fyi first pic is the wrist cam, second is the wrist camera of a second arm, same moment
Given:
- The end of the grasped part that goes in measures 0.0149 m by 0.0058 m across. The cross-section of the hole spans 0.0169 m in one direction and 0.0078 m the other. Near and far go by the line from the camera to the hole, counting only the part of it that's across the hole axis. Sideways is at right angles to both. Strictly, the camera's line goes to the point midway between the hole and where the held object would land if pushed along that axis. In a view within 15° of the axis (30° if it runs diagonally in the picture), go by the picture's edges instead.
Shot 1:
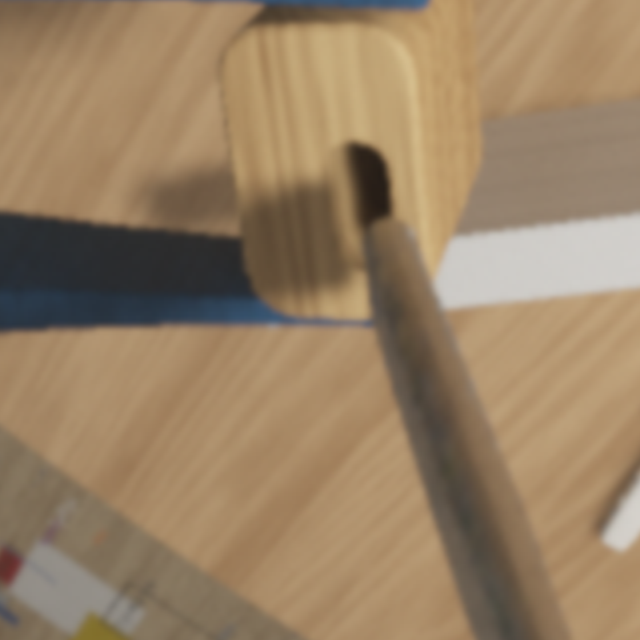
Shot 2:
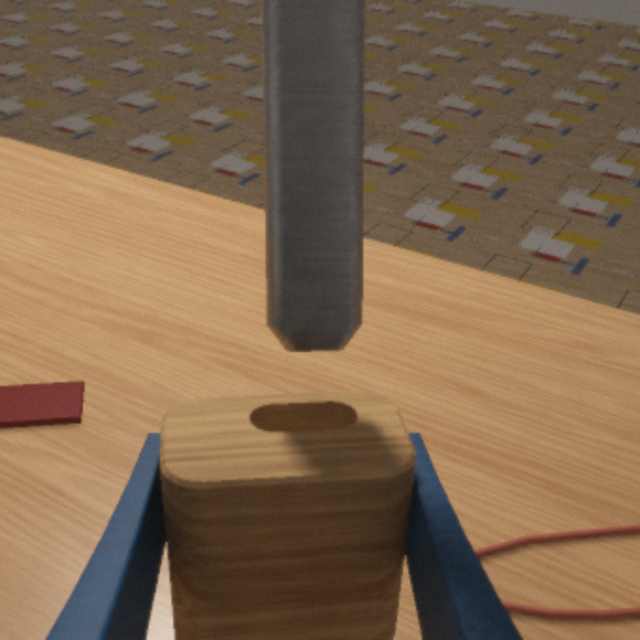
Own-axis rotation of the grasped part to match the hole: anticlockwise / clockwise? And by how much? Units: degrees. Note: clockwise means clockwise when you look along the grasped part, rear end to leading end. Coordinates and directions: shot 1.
0°
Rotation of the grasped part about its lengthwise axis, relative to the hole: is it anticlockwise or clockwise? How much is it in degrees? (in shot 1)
0°
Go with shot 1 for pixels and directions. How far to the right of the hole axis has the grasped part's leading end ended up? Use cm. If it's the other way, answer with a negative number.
0.5
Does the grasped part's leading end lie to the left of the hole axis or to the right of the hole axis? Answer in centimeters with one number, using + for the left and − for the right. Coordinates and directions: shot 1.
-0.5
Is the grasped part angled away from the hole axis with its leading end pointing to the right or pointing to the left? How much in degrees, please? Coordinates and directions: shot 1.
20° left
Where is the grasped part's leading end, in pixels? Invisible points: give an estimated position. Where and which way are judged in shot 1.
(386, 262)
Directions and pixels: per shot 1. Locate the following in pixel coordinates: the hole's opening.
(361, 208)
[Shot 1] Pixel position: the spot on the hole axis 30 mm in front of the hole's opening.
(288, 347)
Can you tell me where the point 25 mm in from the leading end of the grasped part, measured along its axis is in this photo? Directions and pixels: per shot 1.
(430, 387)
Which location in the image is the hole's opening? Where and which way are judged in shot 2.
(303, 416)
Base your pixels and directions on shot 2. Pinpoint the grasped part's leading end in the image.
(314, 350)
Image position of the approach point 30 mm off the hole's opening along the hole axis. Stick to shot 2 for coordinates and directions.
(309, 232)
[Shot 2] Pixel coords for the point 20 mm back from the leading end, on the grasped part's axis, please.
(314, 217)
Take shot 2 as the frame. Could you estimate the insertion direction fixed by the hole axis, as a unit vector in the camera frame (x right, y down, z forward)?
[-0.01, 0.85, 0.53]
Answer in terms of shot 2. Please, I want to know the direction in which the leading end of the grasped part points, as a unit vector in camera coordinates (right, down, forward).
[0.01, 0.98, 0.18]
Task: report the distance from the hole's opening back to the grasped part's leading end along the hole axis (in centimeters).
0.9
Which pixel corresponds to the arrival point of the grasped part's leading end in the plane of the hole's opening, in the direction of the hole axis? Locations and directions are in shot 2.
(313, 398)
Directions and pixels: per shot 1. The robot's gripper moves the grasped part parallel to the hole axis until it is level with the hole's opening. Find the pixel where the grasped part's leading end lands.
(403, 225)
